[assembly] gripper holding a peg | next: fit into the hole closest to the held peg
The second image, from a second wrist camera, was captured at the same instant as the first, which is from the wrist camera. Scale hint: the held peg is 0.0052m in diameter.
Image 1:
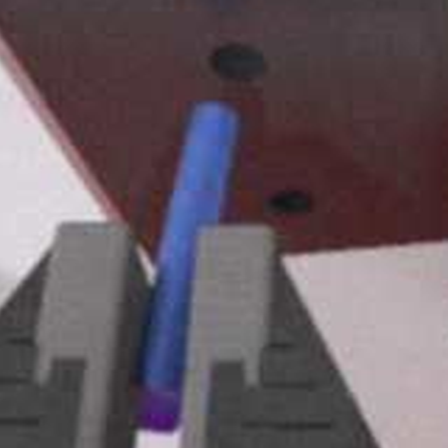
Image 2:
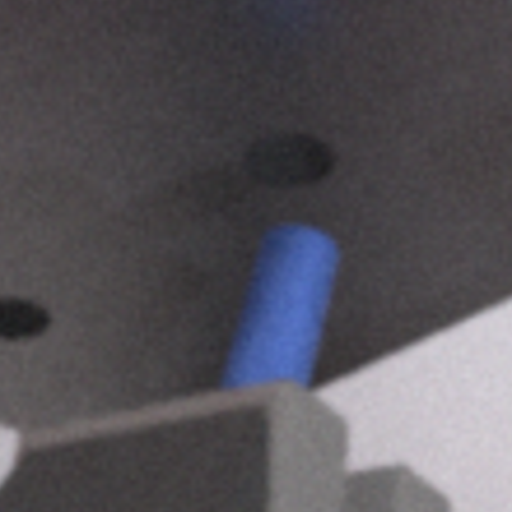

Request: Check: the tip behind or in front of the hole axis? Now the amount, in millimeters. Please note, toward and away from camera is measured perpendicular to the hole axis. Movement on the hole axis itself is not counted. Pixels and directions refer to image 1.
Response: 1.6 mm in front

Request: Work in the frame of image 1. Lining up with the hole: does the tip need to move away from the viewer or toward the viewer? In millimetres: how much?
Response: 1.6 mm away

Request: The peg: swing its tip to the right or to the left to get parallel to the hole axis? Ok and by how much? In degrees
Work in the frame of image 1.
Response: 6.1° left

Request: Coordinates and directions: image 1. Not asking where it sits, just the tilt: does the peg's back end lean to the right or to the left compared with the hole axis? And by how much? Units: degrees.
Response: 6.1° left

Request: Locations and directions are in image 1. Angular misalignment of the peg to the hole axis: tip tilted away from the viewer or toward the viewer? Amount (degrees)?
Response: 11.9° toward

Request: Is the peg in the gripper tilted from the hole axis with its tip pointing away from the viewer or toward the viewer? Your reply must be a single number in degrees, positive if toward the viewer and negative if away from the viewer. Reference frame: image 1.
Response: 11.9
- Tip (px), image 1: (216, 115)
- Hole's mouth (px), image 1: (237, 62)
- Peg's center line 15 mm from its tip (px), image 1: (187, 246)
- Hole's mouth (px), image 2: (288, 161)
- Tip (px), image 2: (300, 248)
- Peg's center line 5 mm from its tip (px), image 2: (284, 310)
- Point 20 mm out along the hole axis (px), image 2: (293, 408)
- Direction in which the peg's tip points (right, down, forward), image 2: [0.13, -0.77, 0.63]
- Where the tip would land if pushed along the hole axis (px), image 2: (297, 142)
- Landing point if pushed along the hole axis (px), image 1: (222, 52)
